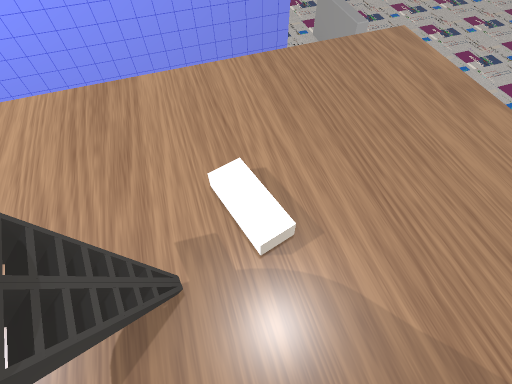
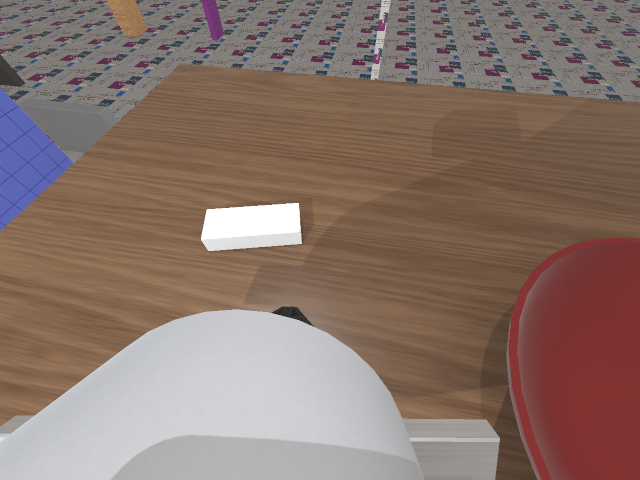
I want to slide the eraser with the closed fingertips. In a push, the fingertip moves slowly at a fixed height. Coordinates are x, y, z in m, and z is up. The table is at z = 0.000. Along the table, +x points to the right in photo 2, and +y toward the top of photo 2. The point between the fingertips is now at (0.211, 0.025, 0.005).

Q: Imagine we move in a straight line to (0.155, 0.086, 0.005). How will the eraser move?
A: It slides, and turns clockwise by about 30° (seen from above).
